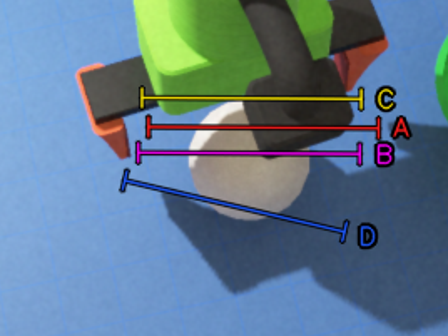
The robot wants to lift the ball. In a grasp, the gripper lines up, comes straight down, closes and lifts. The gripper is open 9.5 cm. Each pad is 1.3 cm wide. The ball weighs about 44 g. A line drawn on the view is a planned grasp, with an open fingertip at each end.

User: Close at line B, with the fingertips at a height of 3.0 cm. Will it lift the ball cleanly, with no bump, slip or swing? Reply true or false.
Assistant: true
